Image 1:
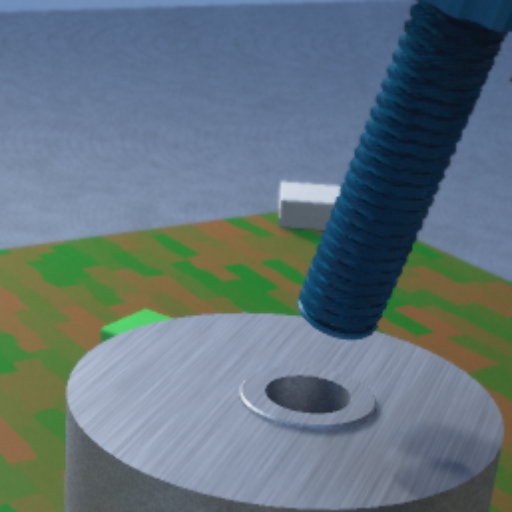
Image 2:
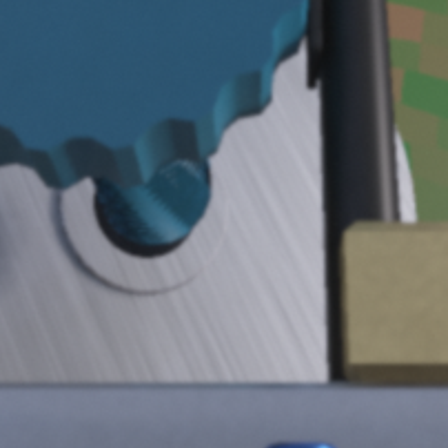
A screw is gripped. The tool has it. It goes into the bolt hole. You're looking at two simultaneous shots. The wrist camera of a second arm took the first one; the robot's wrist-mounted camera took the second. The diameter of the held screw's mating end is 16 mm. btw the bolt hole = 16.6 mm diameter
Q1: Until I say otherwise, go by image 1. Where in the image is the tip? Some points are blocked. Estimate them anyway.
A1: (336, 315)
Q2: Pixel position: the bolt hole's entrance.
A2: (308, 393)
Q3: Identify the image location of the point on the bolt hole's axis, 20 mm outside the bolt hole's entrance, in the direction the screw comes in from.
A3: (319, 297)
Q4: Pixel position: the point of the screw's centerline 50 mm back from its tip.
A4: (436, 73)
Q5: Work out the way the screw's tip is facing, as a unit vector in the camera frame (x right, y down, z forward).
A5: [-0.24, 0.75, 0.62]
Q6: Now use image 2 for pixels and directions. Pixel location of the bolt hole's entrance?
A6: (146, 202)
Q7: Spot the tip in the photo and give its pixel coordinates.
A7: (156, 189)
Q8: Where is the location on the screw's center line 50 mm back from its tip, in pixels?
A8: (122, 49)
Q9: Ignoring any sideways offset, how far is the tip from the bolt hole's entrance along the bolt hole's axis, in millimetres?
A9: 17 mm
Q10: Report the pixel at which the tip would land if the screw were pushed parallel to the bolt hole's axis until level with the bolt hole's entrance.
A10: (131, 219)
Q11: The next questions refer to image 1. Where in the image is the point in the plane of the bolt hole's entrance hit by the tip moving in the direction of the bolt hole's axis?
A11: (326, 394)
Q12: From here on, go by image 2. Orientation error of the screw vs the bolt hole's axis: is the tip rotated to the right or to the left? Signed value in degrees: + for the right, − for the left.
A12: 18
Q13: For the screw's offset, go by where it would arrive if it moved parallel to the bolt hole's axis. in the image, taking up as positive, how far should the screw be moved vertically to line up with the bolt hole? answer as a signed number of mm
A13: +3 mm
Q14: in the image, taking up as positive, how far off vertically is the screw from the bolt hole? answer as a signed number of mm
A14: -3 mm
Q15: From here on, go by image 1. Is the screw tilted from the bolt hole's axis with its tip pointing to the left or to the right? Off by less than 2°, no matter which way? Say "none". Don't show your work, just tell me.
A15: Left
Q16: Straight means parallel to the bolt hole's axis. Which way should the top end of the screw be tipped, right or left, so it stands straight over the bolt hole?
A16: It should be tipped left.
